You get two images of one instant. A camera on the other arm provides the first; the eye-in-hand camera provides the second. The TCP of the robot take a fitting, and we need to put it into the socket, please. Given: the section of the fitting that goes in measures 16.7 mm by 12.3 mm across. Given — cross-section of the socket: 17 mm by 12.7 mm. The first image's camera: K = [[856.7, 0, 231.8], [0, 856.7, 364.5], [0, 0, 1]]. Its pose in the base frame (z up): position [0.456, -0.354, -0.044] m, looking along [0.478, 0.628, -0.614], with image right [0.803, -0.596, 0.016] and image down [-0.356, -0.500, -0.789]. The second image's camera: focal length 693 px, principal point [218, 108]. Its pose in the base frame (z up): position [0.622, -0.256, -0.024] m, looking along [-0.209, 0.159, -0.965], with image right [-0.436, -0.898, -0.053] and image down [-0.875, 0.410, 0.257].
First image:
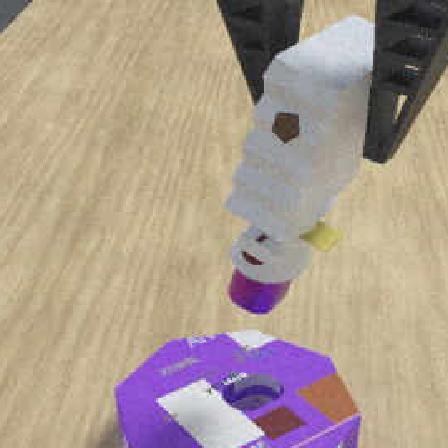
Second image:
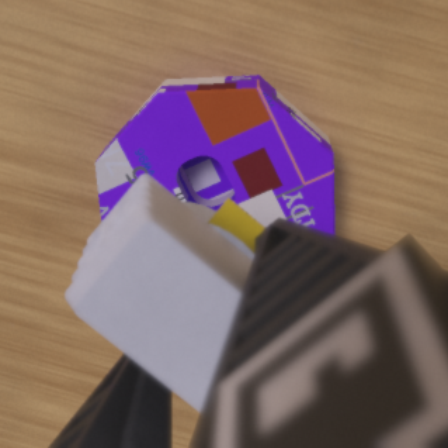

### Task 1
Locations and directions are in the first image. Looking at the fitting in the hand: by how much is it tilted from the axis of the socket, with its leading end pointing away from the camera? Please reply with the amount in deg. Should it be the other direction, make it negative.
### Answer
5
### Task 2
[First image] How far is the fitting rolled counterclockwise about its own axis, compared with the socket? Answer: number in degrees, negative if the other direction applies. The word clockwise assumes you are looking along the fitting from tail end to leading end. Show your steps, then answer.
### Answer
Across its leading end, its midline runs from [237, 281] to [276, 305]
Matched to the socket, that would run from [243, 278] to [270, 308]
So it's rolled about 24° counterclockwise
So: 24
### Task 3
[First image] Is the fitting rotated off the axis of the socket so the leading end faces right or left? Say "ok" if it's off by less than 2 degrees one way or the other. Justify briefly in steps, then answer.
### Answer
Leading end at [256, 293]
50 mm back along its center line: [324, 112]
If it were straight, that would be at [264, 94]
The difference has a component of 59.7 px right
At about 4.78 px/mm, that's 59.7 / 4.78 = 12.5 mm
Its tail end leans asin(12.5 / 50) = 14° that way, so its leading end points left
So: left
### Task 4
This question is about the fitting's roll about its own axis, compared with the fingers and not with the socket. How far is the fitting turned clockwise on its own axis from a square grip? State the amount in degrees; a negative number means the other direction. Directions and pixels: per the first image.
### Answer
-7
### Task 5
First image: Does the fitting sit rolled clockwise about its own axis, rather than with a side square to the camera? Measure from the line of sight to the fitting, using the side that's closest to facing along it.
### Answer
yes
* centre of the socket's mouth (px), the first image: [252, 391]
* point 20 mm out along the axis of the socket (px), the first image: [255, 331]
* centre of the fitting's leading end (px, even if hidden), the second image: [195, 241]
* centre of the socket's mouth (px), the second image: [205, 187]
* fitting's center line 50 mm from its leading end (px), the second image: [217, 320]
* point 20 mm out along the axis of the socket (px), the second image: [199, 219]
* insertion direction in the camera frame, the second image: [0.05, -0.26, 0.96]
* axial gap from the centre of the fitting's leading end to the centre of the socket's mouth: 31.5 mm
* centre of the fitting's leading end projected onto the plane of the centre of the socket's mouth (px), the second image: [205, 187]
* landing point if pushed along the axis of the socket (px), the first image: [252, 391]
